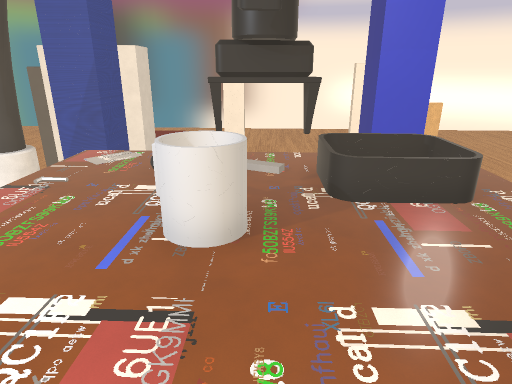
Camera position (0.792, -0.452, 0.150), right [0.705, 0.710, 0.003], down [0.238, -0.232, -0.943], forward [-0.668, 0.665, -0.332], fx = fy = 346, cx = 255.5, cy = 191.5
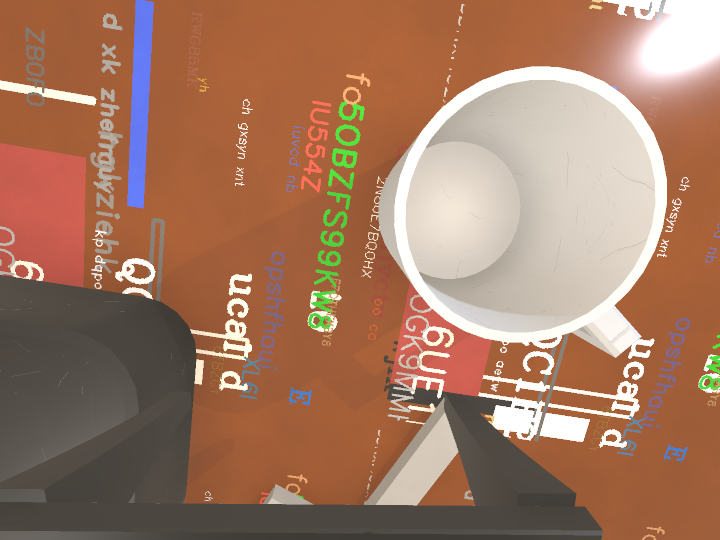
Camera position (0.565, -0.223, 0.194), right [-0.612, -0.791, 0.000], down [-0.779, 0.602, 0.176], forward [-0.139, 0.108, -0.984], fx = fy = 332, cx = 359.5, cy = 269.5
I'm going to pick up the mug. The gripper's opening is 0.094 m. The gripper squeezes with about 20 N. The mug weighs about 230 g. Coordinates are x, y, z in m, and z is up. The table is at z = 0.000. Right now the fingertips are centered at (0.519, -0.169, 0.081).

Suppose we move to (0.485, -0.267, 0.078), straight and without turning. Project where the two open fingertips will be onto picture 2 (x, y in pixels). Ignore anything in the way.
(460, 311) and (718, 314)

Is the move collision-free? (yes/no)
no

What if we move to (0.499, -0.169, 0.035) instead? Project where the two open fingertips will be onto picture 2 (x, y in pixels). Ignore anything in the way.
(263, 377) and (445, 379)

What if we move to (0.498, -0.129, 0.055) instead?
(187, 448) and (387, 450)

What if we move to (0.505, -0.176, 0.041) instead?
(262, 365) and (452, 367)
